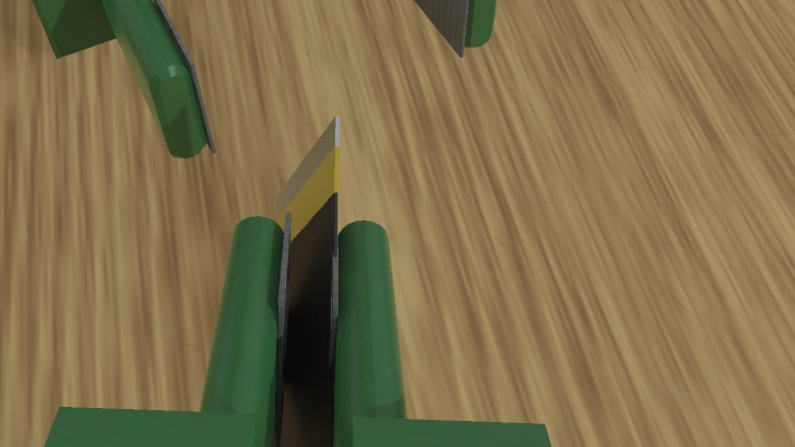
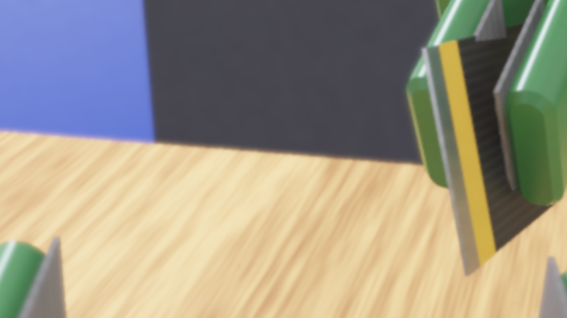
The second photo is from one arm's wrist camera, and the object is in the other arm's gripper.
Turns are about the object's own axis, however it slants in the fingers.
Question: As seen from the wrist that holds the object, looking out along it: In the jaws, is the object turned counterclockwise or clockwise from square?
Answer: clockwise
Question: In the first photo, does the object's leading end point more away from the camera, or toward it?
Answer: away
